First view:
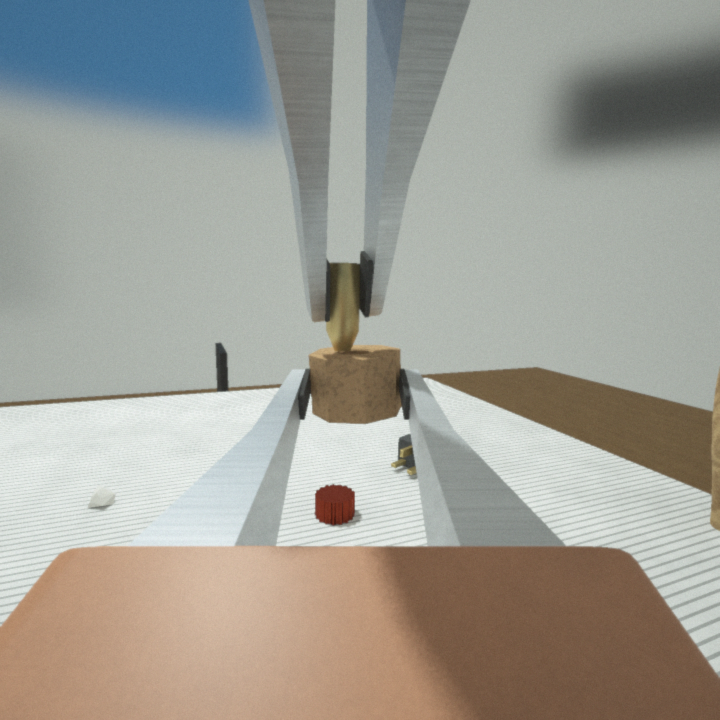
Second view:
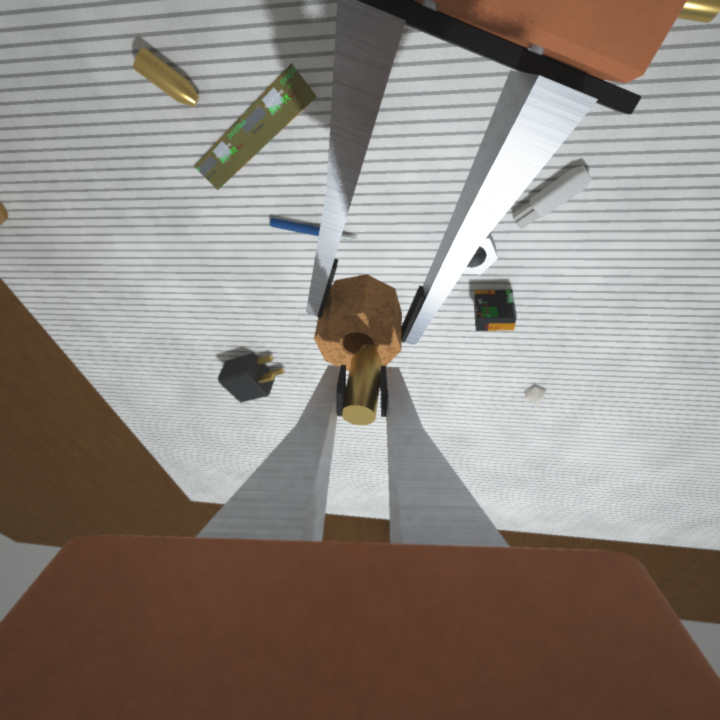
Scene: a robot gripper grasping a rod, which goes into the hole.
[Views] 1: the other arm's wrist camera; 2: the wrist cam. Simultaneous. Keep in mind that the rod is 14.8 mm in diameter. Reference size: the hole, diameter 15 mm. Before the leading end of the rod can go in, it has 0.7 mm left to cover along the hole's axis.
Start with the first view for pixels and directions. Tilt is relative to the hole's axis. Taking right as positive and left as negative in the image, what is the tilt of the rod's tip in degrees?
-3.3°
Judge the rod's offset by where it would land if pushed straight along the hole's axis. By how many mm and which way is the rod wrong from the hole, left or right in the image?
6 mm left
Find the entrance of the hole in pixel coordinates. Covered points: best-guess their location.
(355, 351)
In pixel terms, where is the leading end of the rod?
(342, 350)
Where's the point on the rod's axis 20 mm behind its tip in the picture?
(342, 305)
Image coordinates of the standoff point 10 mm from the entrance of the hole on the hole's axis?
(354, 329)
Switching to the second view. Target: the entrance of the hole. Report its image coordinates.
(357, 344)
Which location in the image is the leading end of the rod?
(369, 349)
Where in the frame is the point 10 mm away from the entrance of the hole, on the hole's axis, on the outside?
(356, 360)
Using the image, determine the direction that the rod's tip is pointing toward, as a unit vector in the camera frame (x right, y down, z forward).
[0.13, -0.75, 0.65]
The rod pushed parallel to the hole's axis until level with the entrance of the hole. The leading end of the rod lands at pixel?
(369, 348)
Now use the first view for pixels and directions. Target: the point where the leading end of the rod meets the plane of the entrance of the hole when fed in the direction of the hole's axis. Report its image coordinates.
(342, 351)
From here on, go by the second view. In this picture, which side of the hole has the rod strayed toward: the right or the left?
It has strayed toward the right.
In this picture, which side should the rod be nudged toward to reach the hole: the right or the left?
It should be nudged toward the left.
